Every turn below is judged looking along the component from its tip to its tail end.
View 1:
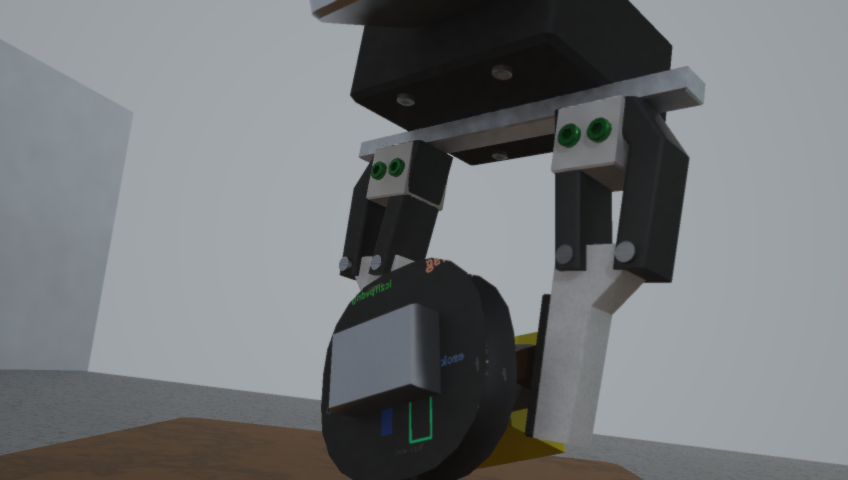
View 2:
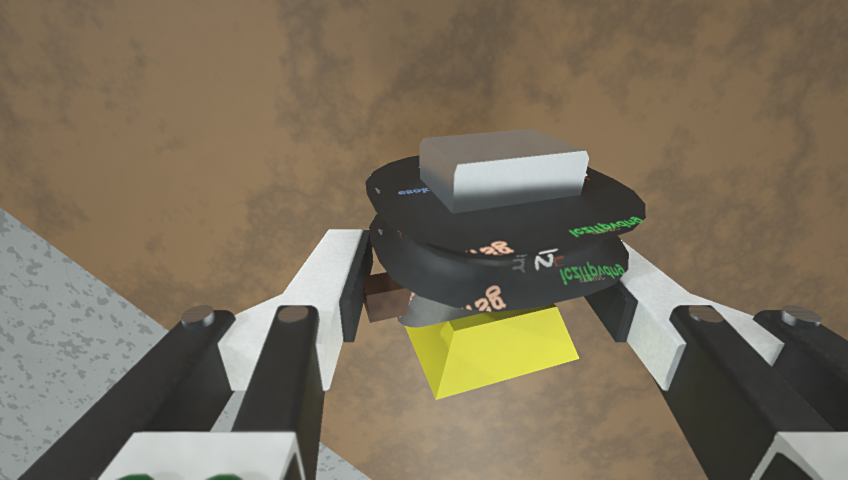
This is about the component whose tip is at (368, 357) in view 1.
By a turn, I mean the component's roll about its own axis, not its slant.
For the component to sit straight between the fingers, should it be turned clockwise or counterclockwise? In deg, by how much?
18.2 degrees clockwise
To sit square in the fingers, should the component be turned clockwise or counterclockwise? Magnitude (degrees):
18.2 degrees clockwise
